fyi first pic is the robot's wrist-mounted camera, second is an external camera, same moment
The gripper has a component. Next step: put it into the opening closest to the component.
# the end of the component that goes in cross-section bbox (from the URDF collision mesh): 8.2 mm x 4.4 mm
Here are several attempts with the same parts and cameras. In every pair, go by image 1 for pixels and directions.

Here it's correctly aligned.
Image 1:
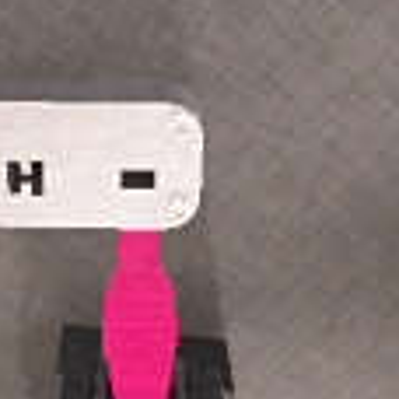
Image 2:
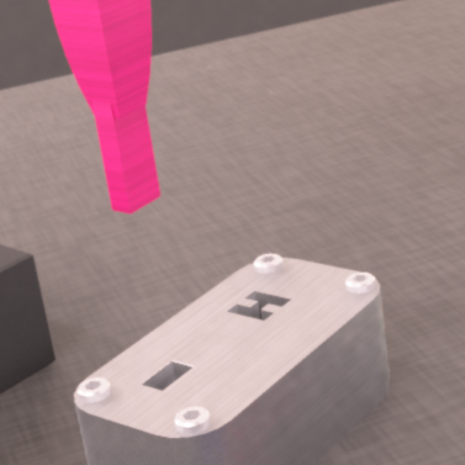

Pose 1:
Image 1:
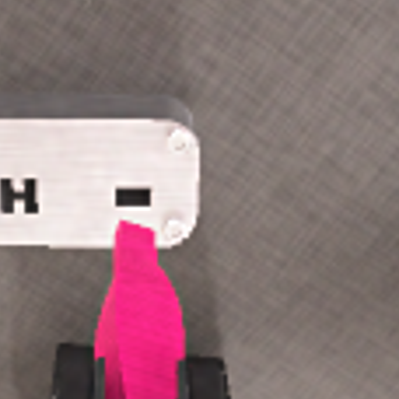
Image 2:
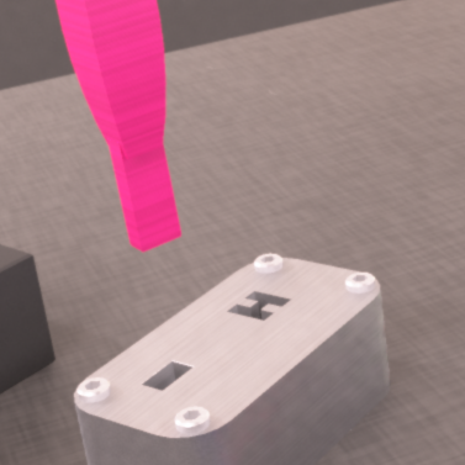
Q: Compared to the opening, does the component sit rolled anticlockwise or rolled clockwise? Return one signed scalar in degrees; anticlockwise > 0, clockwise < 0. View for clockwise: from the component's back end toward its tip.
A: -19

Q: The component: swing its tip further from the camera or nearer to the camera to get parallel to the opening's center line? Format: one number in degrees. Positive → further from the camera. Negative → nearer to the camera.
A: 2

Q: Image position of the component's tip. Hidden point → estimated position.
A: (134, 232)

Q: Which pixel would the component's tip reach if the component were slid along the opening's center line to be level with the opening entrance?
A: (134, 185)

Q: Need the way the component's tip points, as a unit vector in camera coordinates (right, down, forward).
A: [0.02, -0.41, 0.91]

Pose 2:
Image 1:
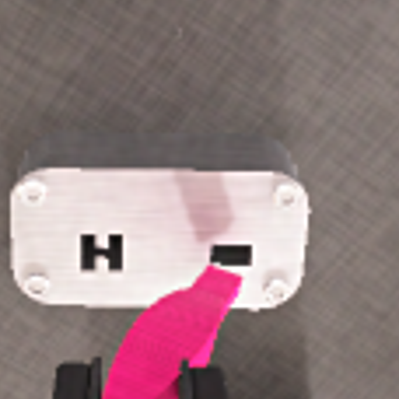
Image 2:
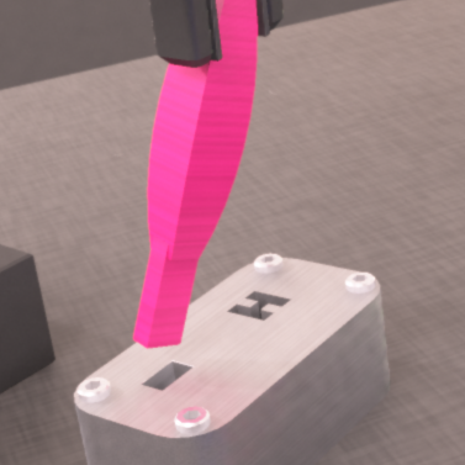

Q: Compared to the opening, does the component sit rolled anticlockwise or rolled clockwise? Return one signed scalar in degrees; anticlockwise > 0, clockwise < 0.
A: -11

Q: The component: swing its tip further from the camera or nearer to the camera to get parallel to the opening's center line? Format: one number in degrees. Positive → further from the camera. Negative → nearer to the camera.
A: -14

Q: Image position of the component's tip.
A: (224, 279)

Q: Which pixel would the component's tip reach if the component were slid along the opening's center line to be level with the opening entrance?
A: (222, 267)

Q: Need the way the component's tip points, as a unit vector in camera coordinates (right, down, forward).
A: [0.36, -0.23, 0.90]

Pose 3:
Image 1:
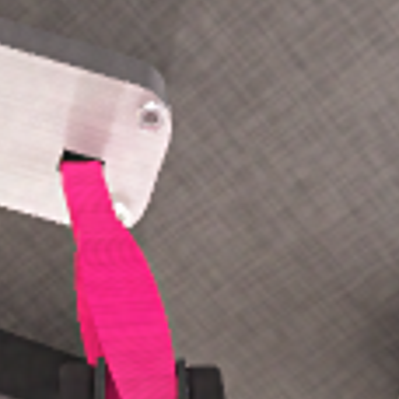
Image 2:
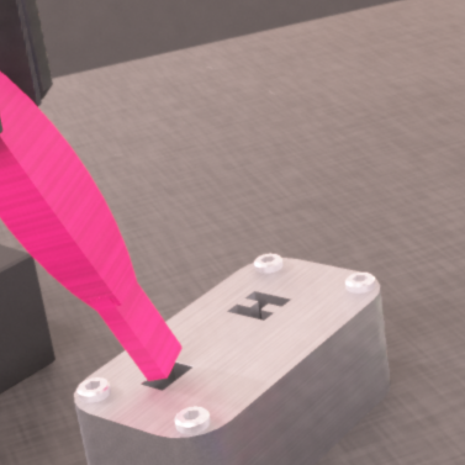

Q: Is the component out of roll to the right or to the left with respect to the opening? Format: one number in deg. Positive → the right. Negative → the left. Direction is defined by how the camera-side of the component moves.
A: -13

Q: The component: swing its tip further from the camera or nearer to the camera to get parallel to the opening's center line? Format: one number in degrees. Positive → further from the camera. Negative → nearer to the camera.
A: 16

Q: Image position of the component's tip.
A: (79, 170)

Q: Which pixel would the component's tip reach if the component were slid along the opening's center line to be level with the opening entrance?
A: (80, 166)

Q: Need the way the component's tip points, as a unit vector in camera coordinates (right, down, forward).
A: [-0.18, -0.64, 0.74]
